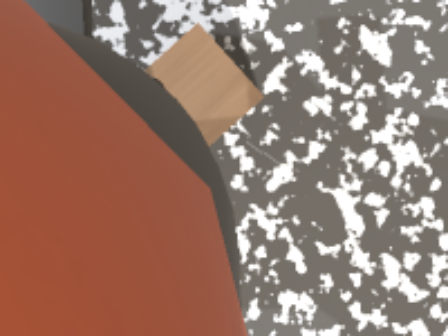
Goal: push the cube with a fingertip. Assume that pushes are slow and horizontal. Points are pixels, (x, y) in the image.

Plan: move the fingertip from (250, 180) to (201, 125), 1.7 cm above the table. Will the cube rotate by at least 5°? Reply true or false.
true
